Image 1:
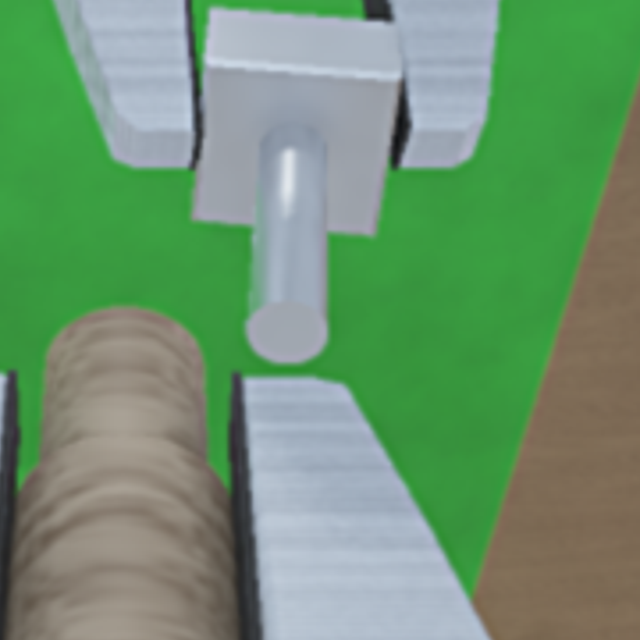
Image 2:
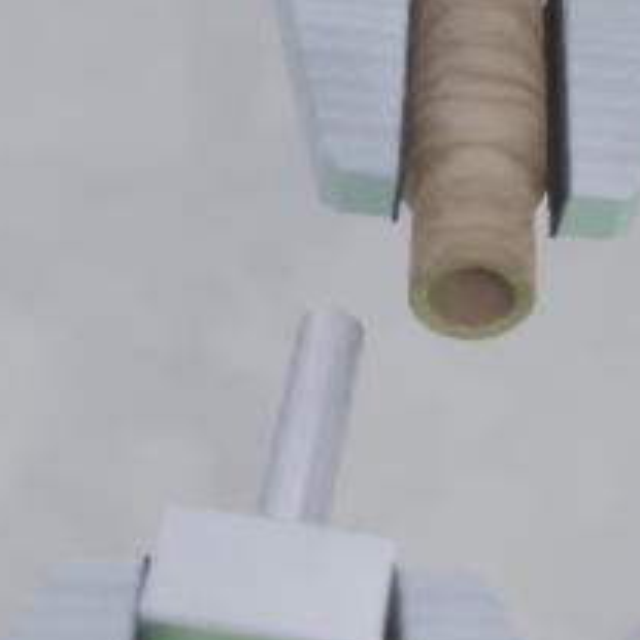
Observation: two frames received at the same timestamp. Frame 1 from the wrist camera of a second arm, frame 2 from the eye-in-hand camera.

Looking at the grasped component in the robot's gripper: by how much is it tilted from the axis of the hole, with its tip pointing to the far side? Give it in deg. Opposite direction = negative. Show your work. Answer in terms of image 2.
If it were straight, the grasped component would be seen about 49° from end-on
It's seen about 49° from end-on
Its rear end leans 49 - 49 = 0°
So: 0

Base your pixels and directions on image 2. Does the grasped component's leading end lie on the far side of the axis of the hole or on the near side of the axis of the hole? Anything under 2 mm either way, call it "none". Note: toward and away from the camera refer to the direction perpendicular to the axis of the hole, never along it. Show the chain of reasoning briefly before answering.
Image 2: tip at (331, 332), hole at (471, 300)
Image 1: tip at (287, 332), hole at (124, 367)
Let g be the gap along the axis, d the offset away from image 2's camera, and s the offset to the right in image 2
s ≈ -13.6 mm
In image 2 it looks 3.0 mm out along the axis: 0.74 g + 0.68 d + 0.05 s = 3.0
In image 1 it looks 3.0 mm out along the axis: 0.64 g - 0.77 d + 0.07 s = 3.0
Solving: g = 5.5 mm, d = -0.6 mm
So: none

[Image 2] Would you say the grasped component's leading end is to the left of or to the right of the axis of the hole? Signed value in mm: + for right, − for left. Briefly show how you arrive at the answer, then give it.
Tip at (331, 332), hole at (471, 300)
Gap along the axis ≈ 5.5 mm
Pushed straight in, it lands at (335, 290)
Its miss has a component of 136.6 px left
Scale that way ≈ 10.06 px/mm
Offset = 136.6 / 10.06 = 13.6 mm
So: -13.6
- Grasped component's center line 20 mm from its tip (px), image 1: (291, 199)
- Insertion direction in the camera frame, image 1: [-0.01, 0.63, -0.78]
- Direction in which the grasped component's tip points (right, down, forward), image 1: [-0.10, 0.63, -0.77]
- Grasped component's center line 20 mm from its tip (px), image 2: (296, 498)
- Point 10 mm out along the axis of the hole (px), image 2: (470, 378)
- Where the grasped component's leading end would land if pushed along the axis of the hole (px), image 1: (292, 374)

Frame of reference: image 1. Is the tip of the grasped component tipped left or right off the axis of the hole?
Left

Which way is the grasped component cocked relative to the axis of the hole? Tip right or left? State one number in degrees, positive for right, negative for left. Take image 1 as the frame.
-5
